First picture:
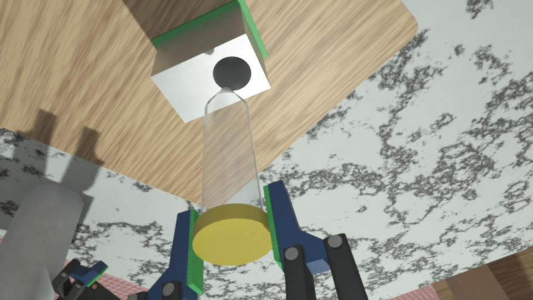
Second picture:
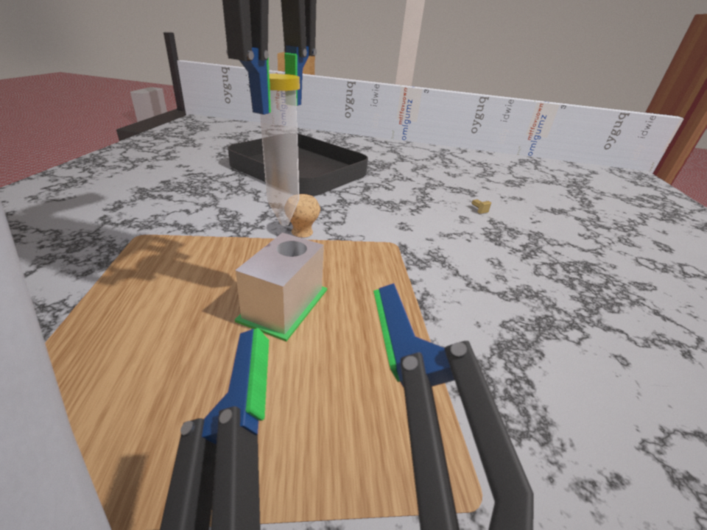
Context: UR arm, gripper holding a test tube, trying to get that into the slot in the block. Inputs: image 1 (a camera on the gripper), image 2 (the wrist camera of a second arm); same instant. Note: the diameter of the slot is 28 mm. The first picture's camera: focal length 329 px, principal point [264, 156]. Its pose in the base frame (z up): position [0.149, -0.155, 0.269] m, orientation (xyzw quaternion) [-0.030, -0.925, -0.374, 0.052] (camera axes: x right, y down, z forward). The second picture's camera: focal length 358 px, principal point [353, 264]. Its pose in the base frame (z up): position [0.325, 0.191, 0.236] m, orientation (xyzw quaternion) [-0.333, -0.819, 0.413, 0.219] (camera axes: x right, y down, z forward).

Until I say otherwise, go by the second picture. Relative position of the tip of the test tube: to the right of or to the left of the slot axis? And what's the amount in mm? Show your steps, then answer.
Tip at [284, 224], slot at [291, 248]
Gap along the axis ≈ 26.0 mm
Pushed straight in, it lands at [285, 249]
Its miss has a component of 6.4 px to the left
Scale that way ≈ 1.1 px/mm
Offset = 6.4 / 1.1 = 5.8 mm
Answer: Left, 5.8 mm
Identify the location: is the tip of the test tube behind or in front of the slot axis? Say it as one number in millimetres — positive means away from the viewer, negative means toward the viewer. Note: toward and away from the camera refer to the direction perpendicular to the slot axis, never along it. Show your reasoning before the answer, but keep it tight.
The second picture: tip at [284, 224], slot at [291, 248]
The first picture: tip at [225, 91], slot at [232, 74]
Let g be the gap along the axis, d the offset away from the second picture's camera, and s the offset to the right in the second picture
s ≈ -5.9 mm
In the second picture it looks 21.4 mm out along the axis: 0.85 g + 0.53 d + 0.01 s = 21.4
In the first picture it looks 10.5 mm out along the axis: 0.5 g - 0.69 d + 0.53 s = 10.5
Solving: g = 25.9 mm, d = -1.0 mm
Answer: -1.0
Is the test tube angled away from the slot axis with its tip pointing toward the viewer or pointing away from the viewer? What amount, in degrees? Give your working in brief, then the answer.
If it were straight, the test tube would be seen about 62° from end-on
It's seen about 63° from end-on
Its back end leans 63 - 62 = 1° away from the viewer, so its tip points toward the viewer
Answer: Toward, 1°
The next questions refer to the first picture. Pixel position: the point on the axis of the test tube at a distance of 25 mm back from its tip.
[227, 113]
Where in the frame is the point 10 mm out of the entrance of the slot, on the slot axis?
[233, 81]
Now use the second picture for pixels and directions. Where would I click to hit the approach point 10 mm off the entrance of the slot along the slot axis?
[291, 239]
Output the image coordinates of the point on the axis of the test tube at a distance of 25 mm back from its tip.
[283, 197]
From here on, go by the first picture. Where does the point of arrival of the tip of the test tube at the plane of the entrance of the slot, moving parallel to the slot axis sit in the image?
[224, 71]
